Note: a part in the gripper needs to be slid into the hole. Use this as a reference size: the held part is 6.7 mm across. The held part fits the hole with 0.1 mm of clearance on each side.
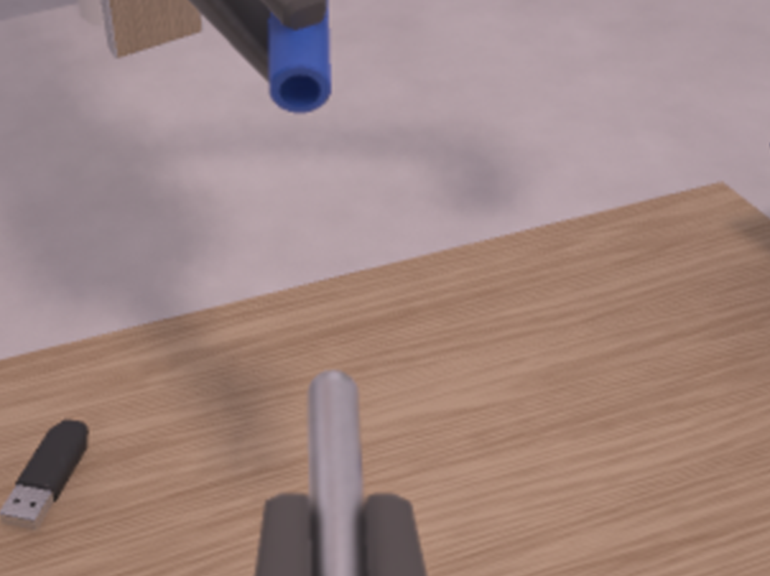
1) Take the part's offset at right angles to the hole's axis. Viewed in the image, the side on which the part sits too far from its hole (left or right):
Right
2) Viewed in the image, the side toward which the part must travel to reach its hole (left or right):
Left
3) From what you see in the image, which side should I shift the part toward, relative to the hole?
The left
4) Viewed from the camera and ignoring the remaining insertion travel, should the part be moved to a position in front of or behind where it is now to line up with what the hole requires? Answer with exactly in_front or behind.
behind
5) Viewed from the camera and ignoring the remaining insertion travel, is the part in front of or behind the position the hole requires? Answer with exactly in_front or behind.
in_front
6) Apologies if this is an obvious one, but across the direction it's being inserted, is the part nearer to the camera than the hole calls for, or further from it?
nearer
